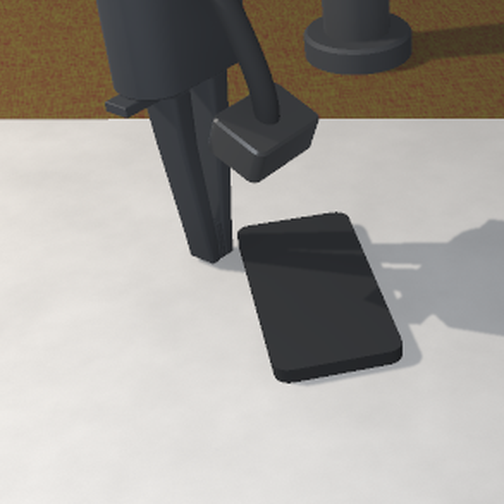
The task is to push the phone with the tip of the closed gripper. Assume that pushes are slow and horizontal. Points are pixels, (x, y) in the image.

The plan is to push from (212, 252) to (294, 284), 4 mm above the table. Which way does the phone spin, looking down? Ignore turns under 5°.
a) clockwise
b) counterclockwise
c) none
a
